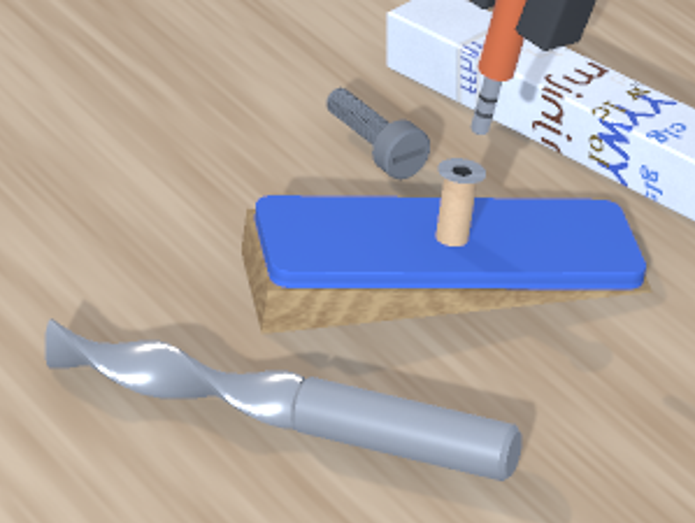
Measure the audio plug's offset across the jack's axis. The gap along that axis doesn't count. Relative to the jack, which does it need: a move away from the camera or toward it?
away
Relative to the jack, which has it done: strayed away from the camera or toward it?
toward
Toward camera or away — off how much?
2 mm toward the camera.
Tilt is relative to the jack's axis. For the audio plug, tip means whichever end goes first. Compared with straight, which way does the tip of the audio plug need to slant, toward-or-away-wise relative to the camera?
Toward the camera
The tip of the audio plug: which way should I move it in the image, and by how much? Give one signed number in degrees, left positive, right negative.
-6°
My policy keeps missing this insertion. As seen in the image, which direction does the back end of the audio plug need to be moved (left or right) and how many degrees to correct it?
Left, 6 degrees
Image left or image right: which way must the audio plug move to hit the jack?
Image left
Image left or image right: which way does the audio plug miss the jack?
Image right
